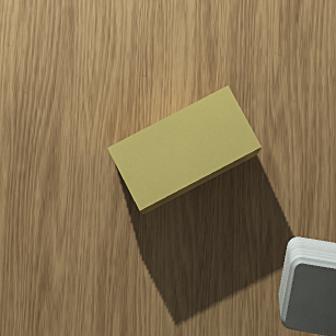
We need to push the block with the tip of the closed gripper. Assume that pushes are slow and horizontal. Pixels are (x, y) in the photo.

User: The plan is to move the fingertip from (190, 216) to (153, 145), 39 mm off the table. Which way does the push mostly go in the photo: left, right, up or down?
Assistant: up

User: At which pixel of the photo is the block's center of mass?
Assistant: (184, 151)

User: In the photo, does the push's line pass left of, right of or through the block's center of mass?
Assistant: Left of it

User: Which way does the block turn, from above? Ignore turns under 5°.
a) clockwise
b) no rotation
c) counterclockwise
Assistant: a
